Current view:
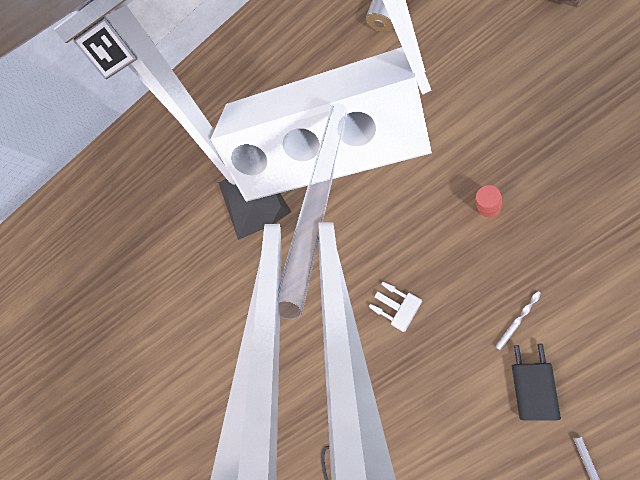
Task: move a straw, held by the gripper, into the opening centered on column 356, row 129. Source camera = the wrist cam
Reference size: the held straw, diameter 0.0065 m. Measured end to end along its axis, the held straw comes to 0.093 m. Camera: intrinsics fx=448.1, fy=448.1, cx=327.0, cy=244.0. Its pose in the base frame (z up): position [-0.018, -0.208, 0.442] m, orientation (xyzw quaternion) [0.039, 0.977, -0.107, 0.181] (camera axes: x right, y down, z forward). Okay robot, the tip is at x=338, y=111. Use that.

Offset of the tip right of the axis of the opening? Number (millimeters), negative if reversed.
-6.9

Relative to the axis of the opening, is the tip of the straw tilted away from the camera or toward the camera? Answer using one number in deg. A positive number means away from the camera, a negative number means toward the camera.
0

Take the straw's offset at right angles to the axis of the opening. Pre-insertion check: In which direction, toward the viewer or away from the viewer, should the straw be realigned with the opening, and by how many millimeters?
Away from the viewer, 14.1 mm

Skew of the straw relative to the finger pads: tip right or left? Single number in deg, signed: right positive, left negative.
11

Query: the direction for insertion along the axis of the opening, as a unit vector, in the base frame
[0.14, -0.83, -0.54]

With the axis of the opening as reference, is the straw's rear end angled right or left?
left

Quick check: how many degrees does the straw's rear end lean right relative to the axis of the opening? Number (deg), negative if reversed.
-6

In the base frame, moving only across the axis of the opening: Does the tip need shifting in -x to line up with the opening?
yes

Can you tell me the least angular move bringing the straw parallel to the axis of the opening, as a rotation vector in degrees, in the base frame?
[-2, -3, 5]

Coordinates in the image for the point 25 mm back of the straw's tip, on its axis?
x=329, y=146

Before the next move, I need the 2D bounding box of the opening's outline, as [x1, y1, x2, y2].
[337, 111, 375, 146]

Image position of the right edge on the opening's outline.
x=376, y=129

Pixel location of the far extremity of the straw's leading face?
x=338, y=119

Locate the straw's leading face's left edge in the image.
x=329, y=111

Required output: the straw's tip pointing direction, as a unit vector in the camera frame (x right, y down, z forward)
[0.14, -0.68, 0.72]

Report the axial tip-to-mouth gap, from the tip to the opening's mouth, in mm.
12.2

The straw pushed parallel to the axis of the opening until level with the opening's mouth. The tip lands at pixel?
x=339, y=96

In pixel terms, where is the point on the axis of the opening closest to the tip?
x=357, y=145
